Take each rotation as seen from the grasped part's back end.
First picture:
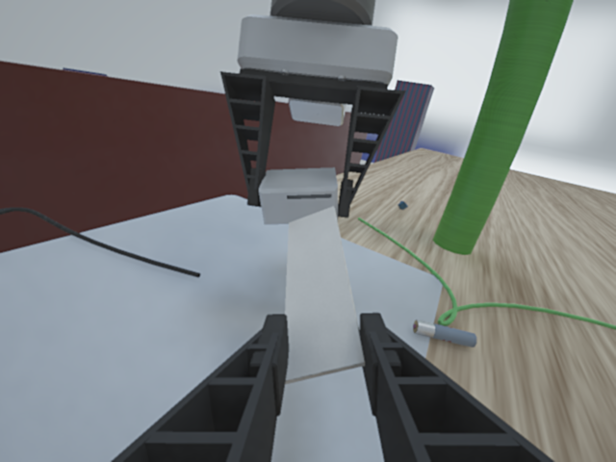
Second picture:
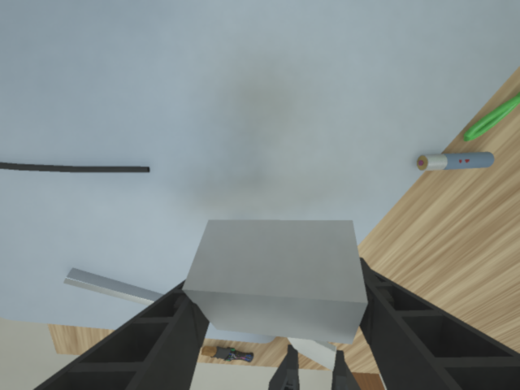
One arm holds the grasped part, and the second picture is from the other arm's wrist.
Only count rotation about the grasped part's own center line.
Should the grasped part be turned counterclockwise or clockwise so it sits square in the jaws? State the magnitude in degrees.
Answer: 20 degrees clockwise
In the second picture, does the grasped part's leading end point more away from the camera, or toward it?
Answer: Toward
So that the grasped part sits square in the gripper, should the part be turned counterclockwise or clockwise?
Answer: Clockwise
